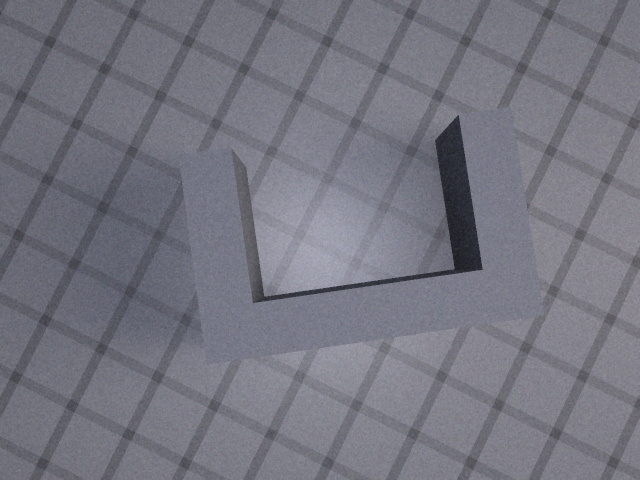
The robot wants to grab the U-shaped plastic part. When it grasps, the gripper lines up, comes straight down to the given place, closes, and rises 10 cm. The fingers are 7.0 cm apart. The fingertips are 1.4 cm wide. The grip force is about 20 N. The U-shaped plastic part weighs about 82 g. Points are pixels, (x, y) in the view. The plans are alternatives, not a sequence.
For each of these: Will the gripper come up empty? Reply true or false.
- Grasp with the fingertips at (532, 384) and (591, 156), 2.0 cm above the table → true
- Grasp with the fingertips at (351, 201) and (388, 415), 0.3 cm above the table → false
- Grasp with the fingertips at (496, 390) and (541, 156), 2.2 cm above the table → true
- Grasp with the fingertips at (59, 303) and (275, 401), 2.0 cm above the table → true
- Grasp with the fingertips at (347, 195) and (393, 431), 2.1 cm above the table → false
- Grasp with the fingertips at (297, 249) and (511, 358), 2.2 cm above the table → false
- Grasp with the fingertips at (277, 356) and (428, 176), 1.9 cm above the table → true
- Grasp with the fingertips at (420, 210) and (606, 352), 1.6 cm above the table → false
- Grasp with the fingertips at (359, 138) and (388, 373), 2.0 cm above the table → false
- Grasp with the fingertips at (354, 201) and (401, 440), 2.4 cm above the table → false
